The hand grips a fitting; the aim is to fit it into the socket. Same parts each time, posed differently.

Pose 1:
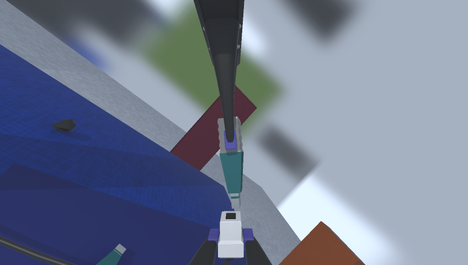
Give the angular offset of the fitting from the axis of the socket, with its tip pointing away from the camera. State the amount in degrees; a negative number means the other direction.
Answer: -5

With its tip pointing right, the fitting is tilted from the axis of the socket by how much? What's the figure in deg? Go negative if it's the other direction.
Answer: +4

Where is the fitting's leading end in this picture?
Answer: (236, 206)

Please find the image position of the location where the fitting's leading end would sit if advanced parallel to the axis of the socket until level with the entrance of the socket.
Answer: (236, 208)

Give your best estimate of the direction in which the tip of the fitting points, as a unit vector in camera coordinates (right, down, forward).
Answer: [0.08, 0.99, -0.11]

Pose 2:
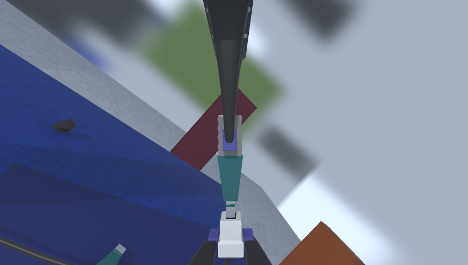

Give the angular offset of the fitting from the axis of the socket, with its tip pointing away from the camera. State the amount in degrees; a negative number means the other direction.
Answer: 0

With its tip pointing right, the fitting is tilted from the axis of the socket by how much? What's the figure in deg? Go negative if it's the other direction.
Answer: 0

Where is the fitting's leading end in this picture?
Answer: (230, 214)

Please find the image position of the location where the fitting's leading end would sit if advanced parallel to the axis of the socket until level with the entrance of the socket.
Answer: (230, 215)

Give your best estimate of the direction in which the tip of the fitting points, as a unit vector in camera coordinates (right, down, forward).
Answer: [0.01, 1.00, -0.03]

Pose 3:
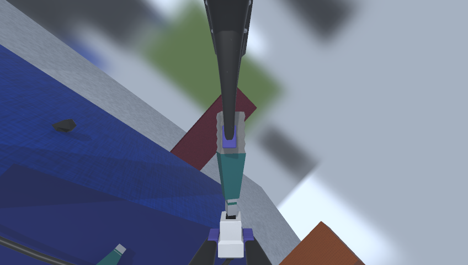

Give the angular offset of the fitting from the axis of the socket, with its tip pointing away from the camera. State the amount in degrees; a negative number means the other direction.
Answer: +3

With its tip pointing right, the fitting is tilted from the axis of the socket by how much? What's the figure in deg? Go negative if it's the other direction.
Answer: 0

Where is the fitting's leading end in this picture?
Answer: (230, 212)

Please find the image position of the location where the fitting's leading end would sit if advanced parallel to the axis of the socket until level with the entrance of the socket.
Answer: (230, 216)

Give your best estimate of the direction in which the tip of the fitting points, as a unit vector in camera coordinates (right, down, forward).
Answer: [0.01, 1.00, 0.01]

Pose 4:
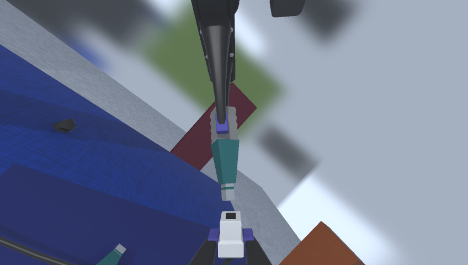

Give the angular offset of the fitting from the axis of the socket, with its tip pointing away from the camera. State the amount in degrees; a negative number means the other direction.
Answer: -16

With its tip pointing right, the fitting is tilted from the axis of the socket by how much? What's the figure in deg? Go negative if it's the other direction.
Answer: +3

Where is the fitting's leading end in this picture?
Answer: (228, 200)

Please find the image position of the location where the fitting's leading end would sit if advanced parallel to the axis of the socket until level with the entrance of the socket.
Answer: (228, 216)

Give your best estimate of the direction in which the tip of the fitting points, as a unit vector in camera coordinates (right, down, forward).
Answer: [0.08, 0.95, -0.30]

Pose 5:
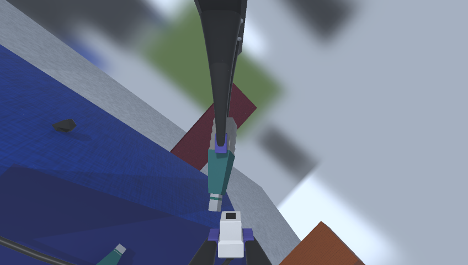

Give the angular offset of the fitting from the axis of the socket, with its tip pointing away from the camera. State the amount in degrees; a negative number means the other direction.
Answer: -20

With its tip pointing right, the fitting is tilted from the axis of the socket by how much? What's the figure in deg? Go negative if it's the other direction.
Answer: -7

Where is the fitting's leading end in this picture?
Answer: (214, 211)

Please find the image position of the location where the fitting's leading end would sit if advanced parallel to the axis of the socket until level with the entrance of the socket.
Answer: (214, 216)

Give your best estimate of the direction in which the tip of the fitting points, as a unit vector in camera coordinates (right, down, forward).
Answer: [-0.10, 0.92, -0.37]

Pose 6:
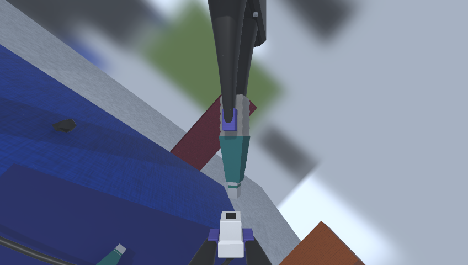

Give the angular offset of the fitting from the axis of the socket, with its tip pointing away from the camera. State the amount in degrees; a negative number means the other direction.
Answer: +1

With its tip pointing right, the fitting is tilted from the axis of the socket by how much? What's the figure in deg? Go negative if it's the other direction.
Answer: -1

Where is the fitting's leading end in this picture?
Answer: (234, 196)

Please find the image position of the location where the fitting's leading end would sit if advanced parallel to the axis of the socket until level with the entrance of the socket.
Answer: (235, 216)

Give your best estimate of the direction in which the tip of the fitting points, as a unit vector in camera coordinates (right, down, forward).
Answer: [-0.01, 1.00, -0.02]

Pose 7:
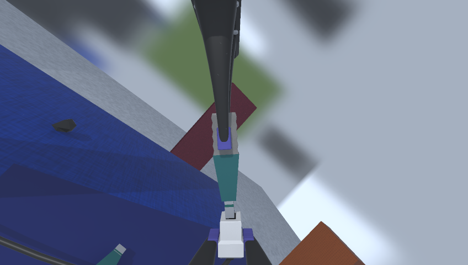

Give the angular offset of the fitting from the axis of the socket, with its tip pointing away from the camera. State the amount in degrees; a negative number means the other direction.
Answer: 0

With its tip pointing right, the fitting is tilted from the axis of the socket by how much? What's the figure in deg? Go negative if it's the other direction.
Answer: +3

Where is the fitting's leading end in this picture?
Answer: (230, 215)

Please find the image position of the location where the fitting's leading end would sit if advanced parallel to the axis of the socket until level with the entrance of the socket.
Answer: (230, 217)

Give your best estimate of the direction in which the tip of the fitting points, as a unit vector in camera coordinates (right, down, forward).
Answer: [0.06, 1.00, -0.04]

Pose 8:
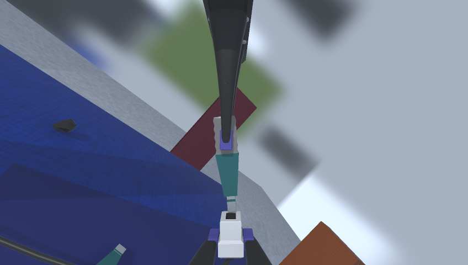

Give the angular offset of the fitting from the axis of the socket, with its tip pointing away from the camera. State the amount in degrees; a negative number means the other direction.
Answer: -2

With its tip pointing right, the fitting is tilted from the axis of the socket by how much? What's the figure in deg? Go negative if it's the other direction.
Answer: +4

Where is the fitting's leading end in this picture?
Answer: (232, 209)

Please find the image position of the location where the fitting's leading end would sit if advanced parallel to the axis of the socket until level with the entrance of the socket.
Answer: (232, 211)

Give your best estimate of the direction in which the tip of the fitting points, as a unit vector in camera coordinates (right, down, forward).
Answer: [0.08, 0.99, -0.07]
